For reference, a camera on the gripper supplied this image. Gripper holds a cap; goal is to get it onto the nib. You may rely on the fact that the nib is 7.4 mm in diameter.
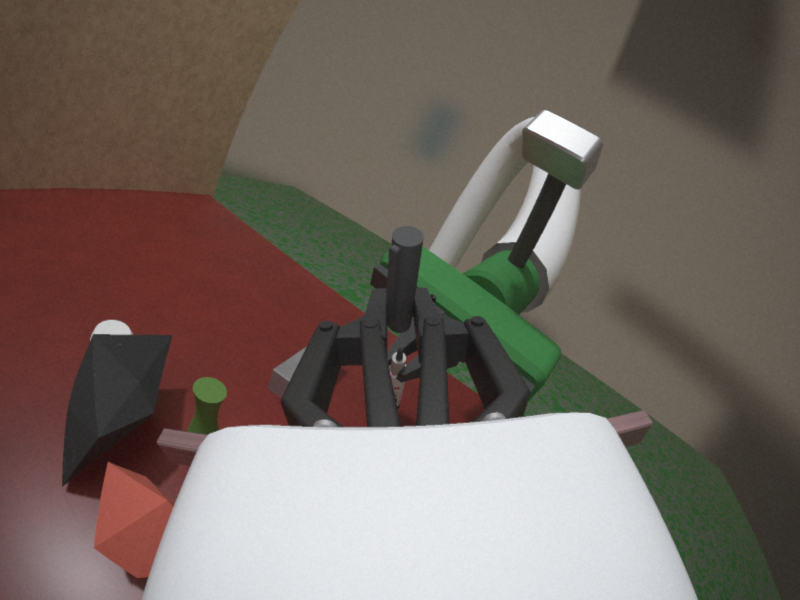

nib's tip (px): (400, 349)
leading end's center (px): (399, 323)
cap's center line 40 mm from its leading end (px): (405, 255)
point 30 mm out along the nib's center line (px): (406, 312)
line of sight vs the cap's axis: 35 degrees
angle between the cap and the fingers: 68 degrees
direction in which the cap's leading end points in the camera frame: [-0.06, 0.63, 0.77]
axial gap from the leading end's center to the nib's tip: 0.0151 m
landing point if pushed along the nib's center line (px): (396, 340)

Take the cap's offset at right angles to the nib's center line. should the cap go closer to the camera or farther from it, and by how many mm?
closer to the camera, 4.3 mm

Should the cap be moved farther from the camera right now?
No

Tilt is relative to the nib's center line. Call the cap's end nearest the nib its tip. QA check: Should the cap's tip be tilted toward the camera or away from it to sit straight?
The tip should be tilted 3° away from the camera.

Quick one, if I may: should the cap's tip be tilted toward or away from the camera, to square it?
Away

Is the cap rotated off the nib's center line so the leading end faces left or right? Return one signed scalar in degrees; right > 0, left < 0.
1

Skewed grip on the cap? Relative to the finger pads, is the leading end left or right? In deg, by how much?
left, 4 degrees
